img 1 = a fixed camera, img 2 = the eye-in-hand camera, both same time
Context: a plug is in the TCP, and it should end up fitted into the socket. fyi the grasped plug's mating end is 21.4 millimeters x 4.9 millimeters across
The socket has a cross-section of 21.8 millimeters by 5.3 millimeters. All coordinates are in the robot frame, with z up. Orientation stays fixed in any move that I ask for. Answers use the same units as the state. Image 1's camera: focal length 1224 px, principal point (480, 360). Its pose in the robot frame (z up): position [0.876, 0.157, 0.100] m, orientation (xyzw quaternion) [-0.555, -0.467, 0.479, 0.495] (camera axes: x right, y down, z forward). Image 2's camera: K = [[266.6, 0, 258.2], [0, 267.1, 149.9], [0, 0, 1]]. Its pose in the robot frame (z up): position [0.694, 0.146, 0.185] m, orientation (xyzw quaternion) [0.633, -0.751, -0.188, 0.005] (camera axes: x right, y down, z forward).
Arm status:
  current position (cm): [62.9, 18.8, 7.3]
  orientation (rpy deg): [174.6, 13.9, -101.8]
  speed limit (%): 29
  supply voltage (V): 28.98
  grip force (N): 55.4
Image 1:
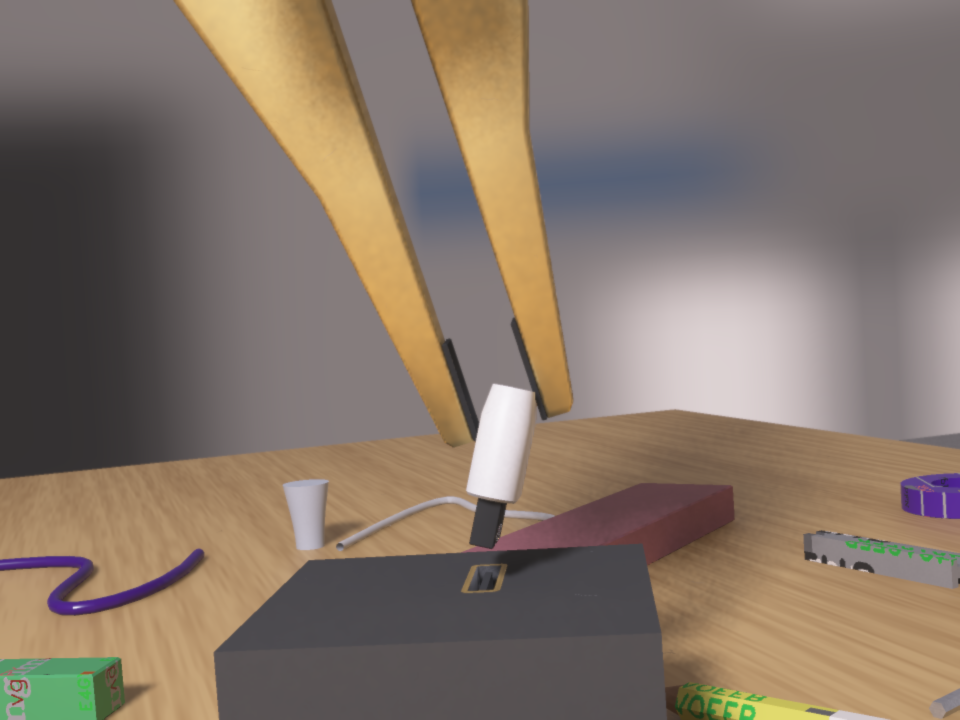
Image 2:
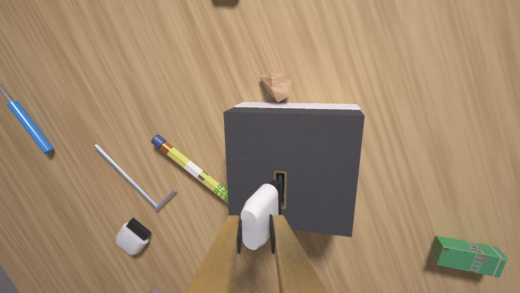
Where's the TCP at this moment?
[62.9, 18.8, 7.3]
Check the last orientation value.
[174.6, 13.9, -101.8]
